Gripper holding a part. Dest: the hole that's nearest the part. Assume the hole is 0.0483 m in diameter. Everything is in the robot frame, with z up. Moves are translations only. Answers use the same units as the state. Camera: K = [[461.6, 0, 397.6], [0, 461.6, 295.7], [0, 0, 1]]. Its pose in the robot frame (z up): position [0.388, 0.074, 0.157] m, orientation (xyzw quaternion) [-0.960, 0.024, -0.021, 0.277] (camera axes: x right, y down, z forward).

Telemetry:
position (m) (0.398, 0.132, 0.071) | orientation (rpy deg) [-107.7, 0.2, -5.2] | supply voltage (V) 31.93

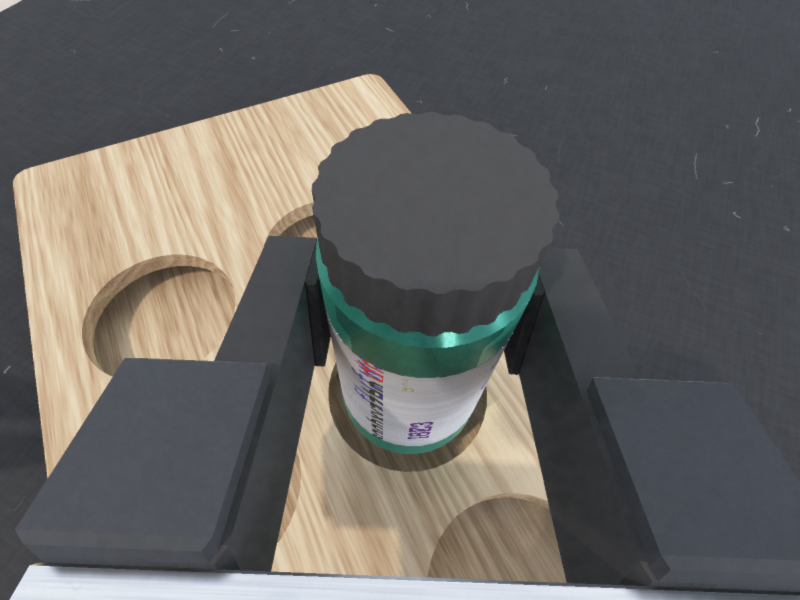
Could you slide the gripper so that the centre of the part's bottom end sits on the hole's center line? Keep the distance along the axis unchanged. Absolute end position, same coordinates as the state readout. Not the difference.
(0.398, 0.132, 0.071)
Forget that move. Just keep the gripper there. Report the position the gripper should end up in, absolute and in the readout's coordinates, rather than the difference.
(0.398, 0.132, 0.071)
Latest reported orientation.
[-107.7, 0.2, -5.2]
